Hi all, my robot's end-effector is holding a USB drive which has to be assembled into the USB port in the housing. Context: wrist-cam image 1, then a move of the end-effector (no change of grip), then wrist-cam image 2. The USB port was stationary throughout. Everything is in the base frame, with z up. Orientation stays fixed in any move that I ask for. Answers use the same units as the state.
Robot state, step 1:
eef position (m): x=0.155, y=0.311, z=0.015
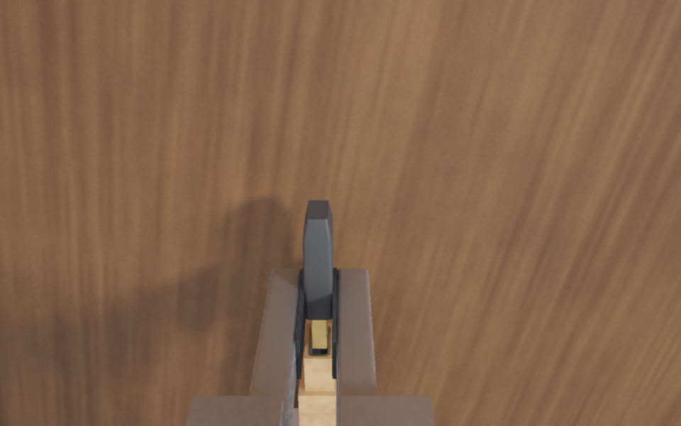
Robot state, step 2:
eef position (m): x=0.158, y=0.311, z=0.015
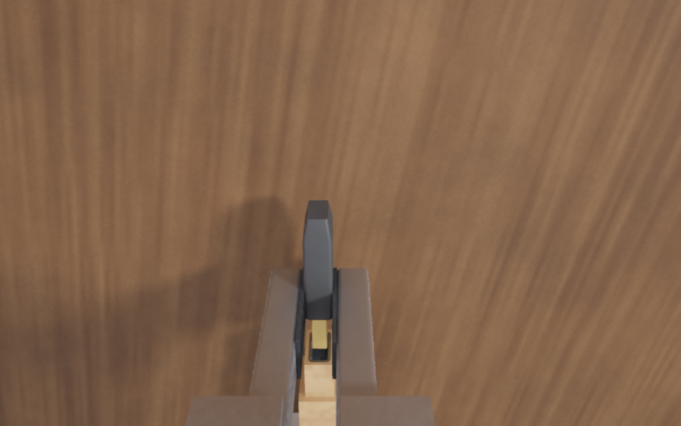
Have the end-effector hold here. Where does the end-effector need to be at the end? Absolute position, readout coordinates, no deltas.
x=0.158, y=0.311, z=0.015
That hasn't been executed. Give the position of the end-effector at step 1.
x=0.155, y=0.311, z=0.015
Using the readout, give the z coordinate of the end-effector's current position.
0.015
